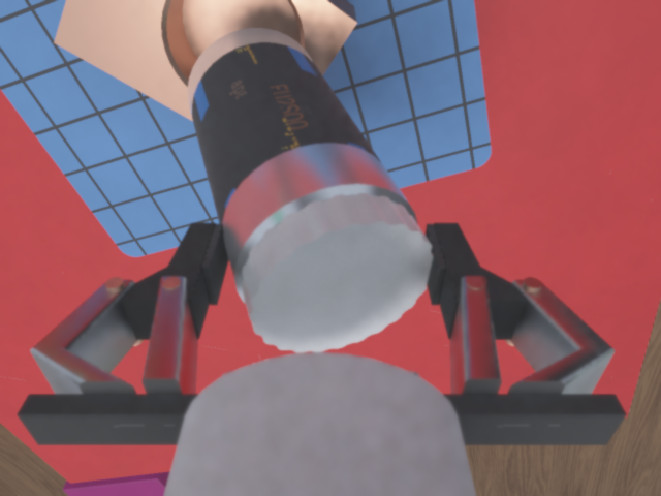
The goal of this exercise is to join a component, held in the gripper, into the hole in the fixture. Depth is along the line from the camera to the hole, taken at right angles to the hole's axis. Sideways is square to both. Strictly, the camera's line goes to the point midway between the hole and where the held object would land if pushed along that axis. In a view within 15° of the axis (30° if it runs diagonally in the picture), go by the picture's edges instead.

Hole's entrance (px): (233, 42)
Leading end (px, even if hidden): (254, 93)
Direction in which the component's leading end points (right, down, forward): [-0.32, -0.69, 0.65]
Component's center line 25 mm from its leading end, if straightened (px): (247, 114)
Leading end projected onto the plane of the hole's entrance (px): (259, 79)

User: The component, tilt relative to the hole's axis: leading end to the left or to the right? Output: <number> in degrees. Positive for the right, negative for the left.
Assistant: -21

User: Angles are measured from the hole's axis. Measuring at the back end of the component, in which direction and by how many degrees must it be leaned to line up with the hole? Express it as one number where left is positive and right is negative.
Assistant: +21°

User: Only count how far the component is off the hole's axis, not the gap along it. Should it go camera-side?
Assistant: Yes.

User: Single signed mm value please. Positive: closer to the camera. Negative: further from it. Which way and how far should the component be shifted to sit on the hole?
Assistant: 10
